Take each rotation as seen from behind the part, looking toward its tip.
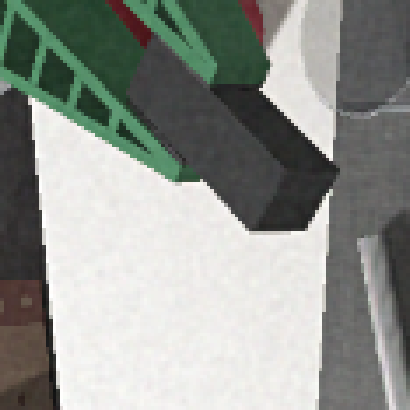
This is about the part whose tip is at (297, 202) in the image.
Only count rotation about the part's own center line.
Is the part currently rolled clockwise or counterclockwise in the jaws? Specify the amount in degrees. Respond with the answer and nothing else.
counterclockwise, 8 deg
